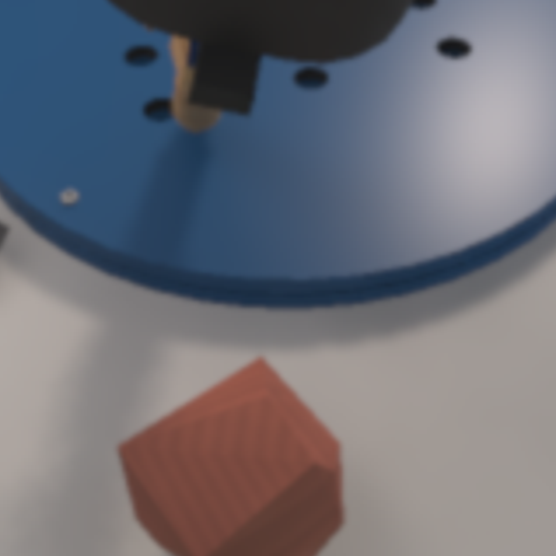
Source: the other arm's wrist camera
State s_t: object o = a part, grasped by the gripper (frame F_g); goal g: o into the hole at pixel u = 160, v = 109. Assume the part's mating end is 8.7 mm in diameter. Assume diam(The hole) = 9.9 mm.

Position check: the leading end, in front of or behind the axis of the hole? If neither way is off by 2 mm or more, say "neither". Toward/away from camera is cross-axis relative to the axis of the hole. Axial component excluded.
in front
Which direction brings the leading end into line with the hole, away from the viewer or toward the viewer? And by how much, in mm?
away, 7 mm
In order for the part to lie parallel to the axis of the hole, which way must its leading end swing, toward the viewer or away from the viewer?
toward
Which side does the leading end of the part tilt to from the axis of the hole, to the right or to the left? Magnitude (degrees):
Can't tell exactly from this view: probably between 21° left and 12° right. I'd look again from closer, or from another side.
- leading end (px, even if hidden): (195,117)
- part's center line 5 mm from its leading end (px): (196,109)
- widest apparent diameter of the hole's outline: 37 px
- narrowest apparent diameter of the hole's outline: 24 px
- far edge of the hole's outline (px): (160,97)
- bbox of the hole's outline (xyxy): [142, 97, 179, 121]
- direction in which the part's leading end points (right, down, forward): [-0.11, 0.33, 0.94]
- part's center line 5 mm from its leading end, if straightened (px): (194,103)
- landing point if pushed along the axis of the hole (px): (196,123)
